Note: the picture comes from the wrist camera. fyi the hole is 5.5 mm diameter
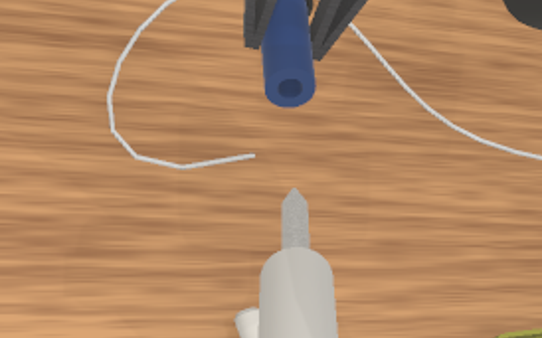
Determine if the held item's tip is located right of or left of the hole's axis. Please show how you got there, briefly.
Tip at [294, 189], hole at [290, 88]
Gap along the axis ≈ 28.5 mm
Pushed straight in, it lands at [284, 85]
Its miss has a component of 5.5 px left
Scale that way ≈ 4.61 px/mm
Offset = 5.5 / 4.61 = 1.2 mm
So: left
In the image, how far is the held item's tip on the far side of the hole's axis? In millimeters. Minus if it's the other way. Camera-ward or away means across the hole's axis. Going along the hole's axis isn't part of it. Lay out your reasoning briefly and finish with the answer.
Tip at [294, 189], hole at [290, 88]
Gap along the axis ≈ 28.5 mm
Pushed straight in, it lands at [284, 85]
Its miss has a component of 3.3 px towards the camera
Scale that way ≈ 3.55 px/mm
Offset = 3.3 / 3.55 = 0.9 mm
So: -0.9
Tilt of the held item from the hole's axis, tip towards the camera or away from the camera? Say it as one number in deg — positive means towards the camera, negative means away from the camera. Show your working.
If it were straight, the held item would be seen about 50° from end-on
It's seen about 25° from end-on
Its rear end leans 50 - 25 = 25° towards the camera, so its tip points away from the camera
So: -25
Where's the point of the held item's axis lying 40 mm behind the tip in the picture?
[296, 293]
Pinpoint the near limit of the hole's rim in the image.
[289, 78]
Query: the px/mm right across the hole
4.6
